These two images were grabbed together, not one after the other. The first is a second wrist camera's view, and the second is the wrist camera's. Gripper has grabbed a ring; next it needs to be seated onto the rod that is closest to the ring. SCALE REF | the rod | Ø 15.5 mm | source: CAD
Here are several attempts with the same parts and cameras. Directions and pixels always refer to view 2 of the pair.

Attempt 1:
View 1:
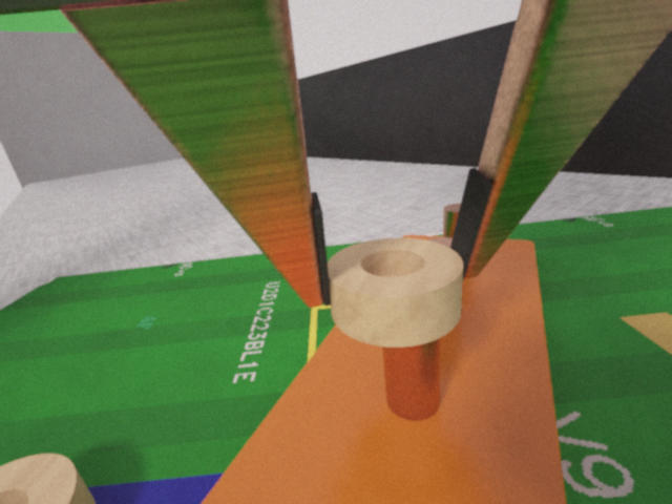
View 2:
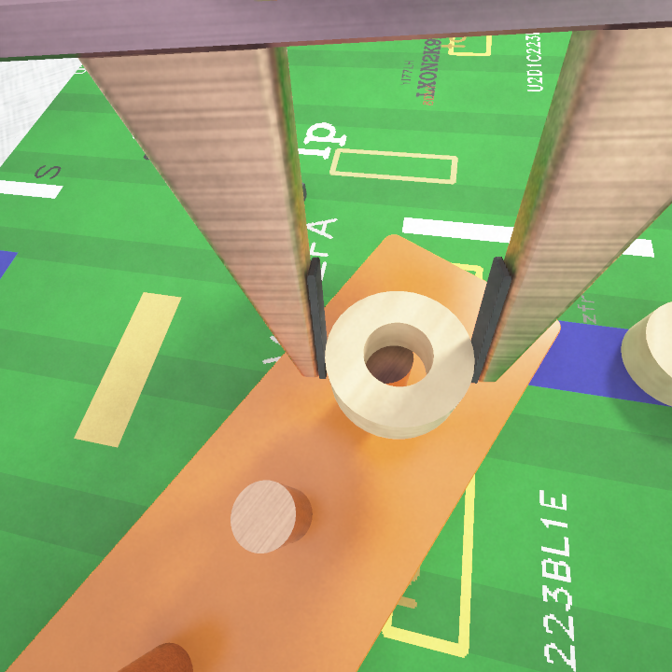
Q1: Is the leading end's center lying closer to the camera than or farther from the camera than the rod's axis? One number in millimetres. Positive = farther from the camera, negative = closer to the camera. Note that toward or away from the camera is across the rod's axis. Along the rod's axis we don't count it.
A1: -5
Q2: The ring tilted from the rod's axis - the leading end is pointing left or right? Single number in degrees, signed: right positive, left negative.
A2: 0
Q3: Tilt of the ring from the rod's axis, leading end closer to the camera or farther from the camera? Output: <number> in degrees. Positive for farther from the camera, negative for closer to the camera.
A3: -1
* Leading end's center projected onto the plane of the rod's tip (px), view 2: (394, 373)
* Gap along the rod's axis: 0 mm

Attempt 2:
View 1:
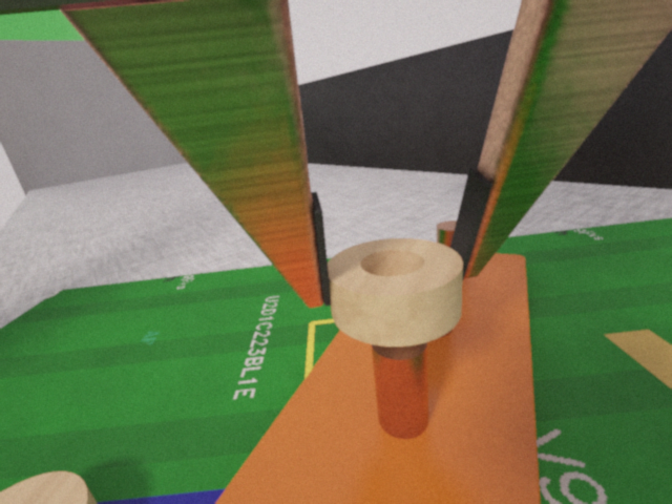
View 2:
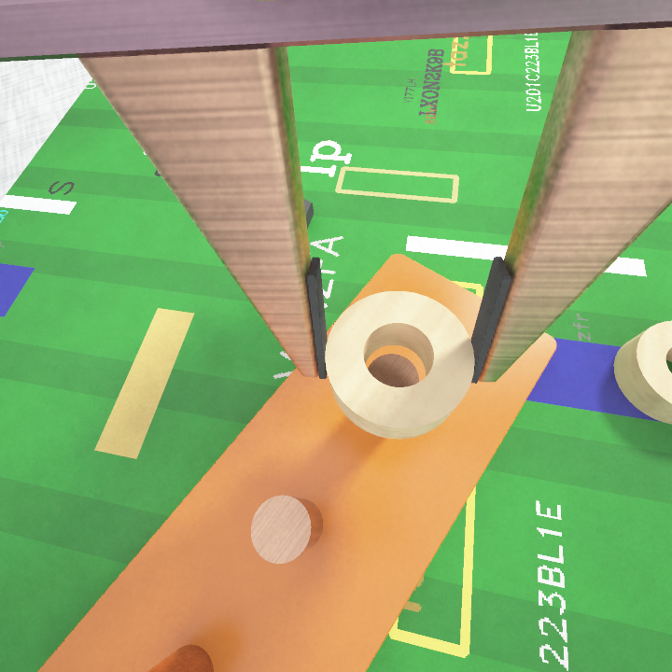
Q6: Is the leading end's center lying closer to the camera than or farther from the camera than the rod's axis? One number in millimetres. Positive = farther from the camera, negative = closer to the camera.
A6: -2
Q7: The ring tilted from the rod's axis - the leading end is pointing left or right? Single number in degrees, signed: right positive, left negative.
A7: 0
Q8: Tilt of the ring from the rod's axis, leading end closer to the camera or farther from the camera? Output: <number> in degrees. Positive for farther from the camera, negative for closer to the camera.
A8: 0
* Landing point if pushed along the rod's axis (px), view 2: (392, 384)
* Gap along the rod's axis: 10 mm
